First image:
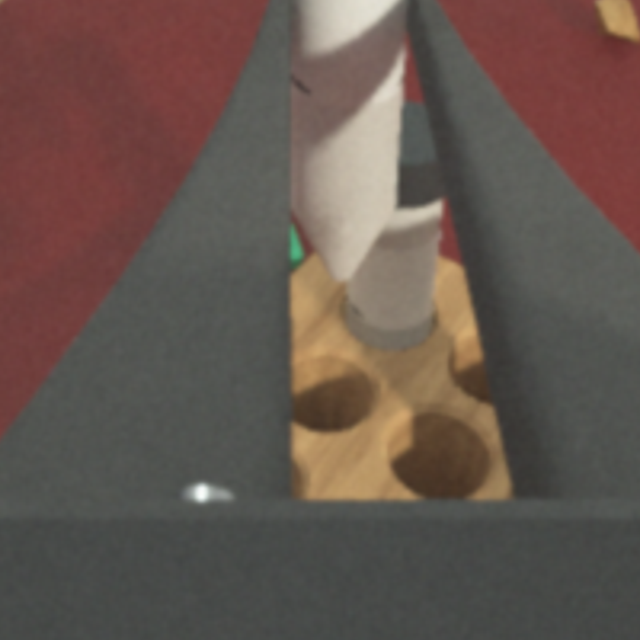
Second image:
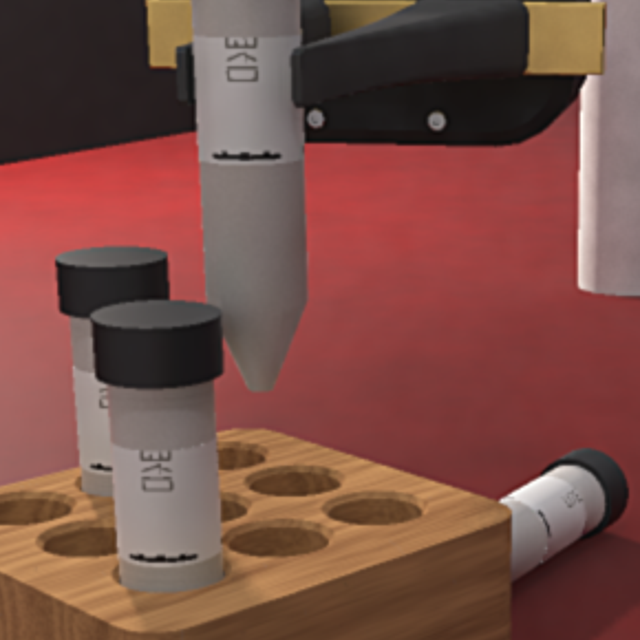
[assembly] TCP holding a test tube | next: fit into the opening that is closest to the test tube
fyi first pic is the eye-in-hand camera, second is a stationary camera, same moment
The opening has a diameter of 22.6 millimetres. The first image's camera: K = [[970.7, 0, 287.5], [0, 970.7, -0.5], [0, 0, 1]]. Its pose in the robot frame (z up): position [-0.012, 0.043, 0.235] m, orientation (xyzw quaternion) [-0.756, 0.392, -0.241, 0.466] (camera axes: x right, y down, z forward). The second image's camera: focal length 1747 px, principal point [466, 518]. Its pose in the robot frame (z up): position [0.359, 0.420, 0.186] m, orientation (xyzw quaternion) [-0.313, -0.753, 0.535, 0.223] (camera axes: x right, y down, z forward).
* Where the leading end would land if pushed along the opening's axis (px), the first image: [336, 385]
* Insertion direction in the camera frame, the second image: [0.00, 0.94, 0.33]
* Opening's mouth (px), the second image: [278, 537]
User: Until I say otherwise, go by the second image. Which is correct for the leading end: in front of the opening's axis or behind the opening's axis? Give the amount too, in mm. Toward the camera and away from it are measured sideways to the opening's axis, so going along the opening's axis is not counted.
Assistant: In front, 0.1 mm
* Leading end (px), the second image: [261, 388]
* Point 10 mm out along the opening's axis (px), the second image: [277, 495]
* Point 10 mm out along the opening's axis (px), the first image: [326, 357]
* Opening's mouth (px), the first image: [326, 388]
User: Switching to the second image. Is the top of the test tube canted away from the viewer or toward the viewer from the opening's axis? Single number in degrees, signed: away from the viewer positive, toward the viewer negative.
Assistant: 0.0
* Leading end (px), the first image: [340, 272]
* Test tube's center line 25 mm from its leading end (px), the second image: [256, 275]
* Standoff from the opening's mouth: 34.7 mm
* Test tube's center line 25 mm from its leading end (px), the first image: [342, 179]
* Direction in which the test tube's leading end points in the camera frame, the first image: [0.00, 0.89, 0.45]
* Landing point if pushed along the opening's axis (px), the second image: [266, 538]
